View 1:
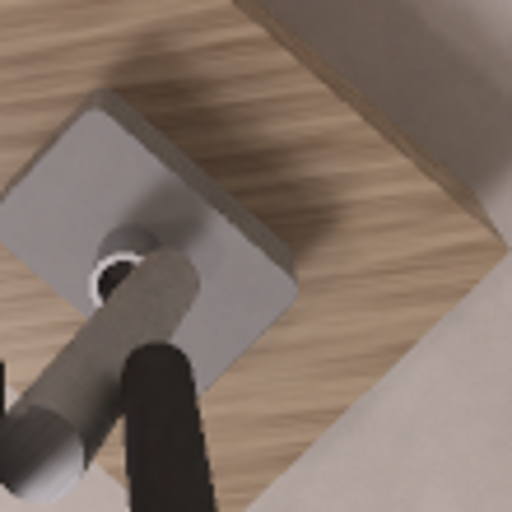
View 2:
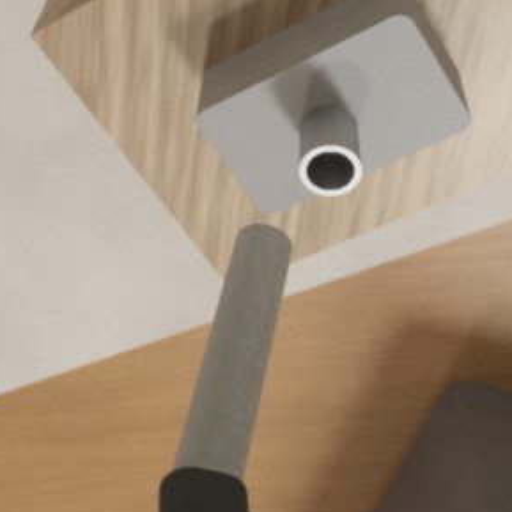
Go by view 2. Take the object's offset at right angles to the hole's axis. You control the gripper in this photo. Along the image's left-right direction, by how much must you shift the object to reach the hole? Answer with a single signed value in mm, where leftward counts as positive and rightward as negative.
-12.1 mm

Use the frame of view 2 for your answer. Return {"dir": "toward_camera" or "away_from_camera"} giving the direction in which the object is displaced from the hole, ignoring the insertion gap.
{"dir": "toward_camera"}

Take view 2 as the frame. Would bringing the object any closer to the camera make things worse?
Yes

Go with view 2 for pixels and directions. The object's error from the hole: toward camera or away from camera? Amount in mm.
Toward camera, 12.9 mm.

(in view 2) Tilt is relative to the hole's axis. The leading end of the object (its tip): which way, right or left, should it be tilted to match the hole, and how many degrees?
Left, 8°

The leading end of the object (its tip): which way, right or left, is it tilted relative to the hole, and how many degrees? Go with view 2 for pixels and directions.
Right, 8°

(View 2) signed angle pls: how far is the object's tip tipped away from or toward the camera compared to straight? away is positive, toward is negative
-6°

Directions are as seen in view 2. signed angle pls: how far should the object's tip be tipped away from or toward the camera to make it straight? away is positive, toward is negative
+6°
